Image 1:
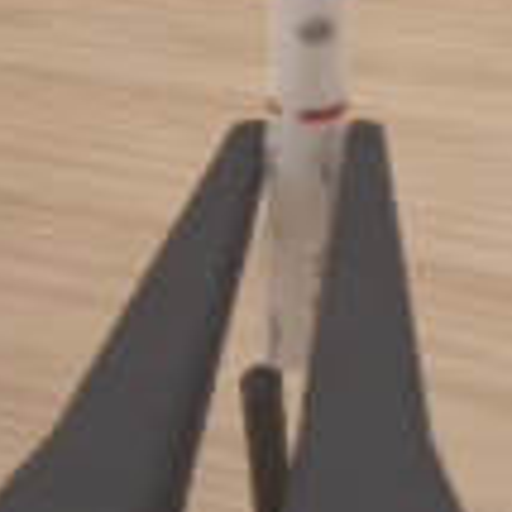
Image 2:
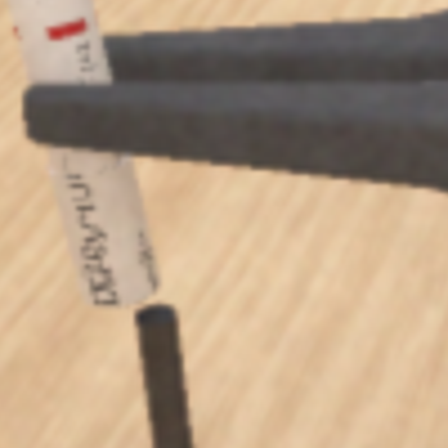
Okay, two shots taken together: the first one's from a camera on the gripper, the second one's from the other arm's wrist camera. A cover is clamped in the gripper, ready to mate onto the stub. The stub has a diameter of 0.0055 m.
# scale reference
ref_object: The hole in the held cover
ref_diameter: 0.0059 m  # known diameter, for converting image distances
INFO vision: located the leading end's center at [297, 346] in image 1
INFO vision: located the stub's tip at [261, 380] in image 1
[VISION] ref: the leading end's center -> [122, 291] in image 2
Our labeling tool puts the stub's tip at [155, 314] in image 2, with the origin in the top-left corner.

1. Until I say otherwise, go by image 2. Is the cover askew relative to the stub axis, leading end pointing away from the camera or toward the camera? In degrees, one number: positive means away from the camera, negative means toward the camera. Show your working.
If it were straight, the cover would be seen about 60° from end-on
It's seen about 66° from end-on
Its top leans 66 - 60 = 6° away from the camera, so its leading end points toward the camera
Answer: -6
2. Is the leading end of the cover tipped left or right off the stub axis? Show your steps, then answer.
Leading end at [122, 291]
30 mm back along its center line: [66, 66]
If it were straight, that would be at [90, 71]
The difference has a component of 23.7 px left
At about 8.6 px/mm, that's 23.7 / 8.6 = 2.8 mm
Its top leans asin(2.8 / 30) = 5° that way, so its leading end points right
Answer: Right
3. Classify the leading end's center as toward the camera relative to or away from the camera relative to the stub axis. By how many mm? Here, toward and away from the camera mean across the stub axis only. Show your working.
Image 2: leading end at [122, 291], stub at [155, 314]
Image 1: leading end at [297, 346], stub at [261, 380]
Let g be the gap along the axis, d the offset away from image 2's camera, and s the offset to the right in image 2
s ≈ -3.8 mm
In image 2 it looks 3.4 mm out along the axis: 0.86 g + 0.51 d + 0.01 s = 3.4
In image 1 it looks 5.1 mm across the axis (right is positive): 0.99 d - 0.12 s = 5.1
Solving: g = 1.2 mm, d = 4.7 mm
Answer: 4.7 mm away
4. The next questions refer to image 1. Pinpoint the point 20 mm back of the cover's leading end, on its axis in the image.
[303, 210]
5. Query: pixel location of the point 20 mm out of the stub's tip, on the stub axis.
[248, 251]
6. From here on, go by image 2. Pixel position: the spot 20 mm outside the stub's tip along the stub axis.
[137, 171]
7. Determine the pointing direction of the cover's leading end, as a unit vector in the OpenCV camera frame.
[0.12, 0.86, 0.50]
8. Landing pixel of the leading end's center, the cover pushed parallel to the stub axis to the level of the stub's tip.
[123, 299]
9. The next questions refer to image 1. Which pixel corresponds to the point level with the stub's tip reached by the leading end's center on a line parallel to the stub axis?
[298, 353]
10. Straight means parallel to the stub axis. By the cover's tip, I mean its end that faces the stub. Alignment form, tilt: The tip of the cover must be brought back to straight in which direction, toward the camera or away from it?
The tip must be brought back 5° away from the camera.
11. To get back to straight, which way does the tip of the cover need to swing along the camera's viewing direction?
Away from the camera
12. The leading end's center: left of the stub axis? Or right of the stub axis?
Right
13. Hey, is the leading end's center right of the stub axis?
Yes
